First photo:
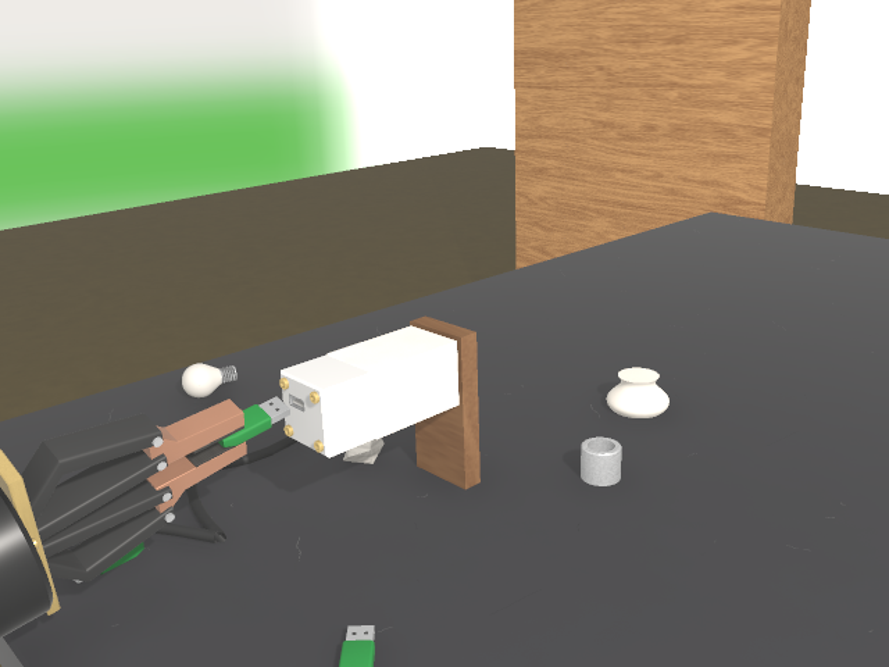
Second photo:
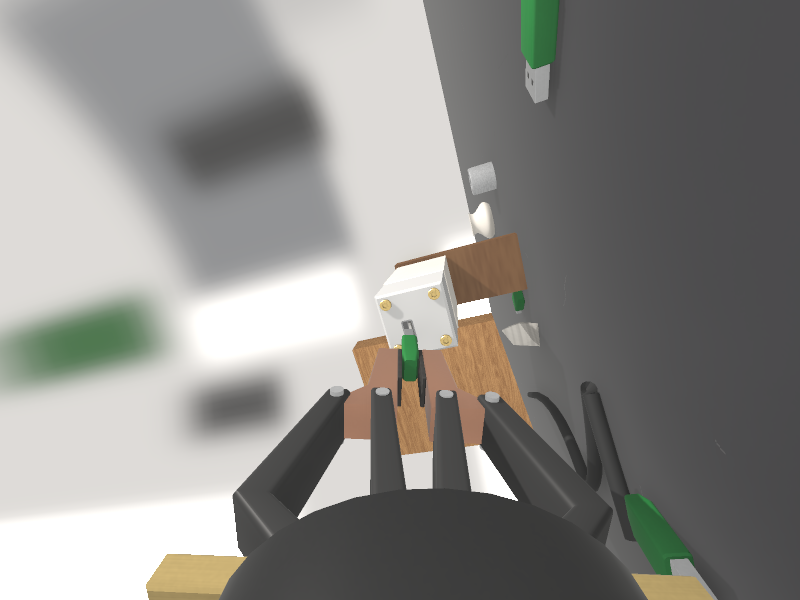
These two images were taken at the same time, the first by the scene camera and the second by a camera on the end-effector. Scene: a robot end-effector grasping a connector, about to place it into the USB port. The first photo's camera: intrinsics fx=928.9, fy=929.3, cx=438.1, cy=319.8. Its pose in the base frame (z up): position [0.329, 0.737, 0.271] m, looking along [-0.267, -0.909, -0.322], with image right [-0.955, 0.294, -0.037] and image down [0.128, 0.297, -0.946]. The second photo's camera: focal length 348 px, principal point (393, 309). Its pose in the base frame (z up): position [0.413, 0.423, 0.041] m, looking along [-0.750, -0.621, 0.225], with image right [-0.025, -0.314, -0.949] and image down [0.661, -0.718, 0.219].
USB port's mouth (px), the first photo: (296, 402)
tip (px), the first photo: (283, 405)
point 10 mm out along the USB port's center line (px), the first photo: (280, 408)
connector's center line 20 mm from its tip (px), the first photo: (250, 422)
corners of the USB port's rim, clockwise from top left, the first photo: (289, 395), (303, 401), (304, 410), (290, 404)
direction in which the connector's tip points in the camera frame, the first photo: [0.73, -0.37, 0.57]
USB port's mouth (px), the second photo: (409, 332)
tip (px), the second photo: (408, 339)
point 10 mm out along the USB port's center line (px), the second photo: (407, 338)
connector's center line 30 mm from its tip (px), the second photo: (409, 362)
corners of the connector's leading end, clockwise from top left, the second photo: (404, 328), (413, 329), (411, 350), (403, 349)
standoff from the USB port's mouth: 6.8 mm
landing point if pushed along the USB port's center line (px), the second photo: (409, 335)
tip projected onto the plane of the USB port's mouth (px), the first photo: (294, 401)

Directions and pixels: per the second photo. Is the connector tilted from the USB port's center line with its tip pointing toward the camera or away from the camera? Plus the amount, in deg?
away, 4°

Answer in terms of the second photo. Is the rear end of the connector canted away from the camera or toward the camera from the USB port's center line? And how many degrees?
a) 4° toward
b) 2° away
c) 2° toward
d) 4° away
a

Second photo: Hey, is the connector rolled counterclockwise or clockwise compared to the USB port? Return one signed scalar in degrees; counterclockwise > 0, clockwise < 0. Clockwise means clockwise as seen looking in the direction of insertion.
-18

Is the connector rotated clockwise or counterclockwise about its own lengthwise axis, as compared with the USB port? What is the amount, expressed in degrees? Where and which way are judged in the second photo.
clockwise, 18°

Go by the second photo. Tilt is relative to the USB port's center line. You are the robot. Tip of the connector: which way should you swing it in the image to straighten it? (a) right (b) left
a

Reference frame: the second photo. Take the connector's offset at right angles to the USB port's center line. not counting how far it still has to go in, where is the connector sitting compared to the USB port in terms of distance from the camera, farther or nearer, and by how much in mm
farther, 1.7 mm

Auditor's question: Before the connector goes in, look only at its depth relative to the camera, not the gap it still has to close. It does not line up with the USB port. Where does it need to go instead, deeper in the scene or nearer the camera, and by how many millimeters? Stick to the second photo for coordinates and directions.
Nearer the camera, 1.7 mm
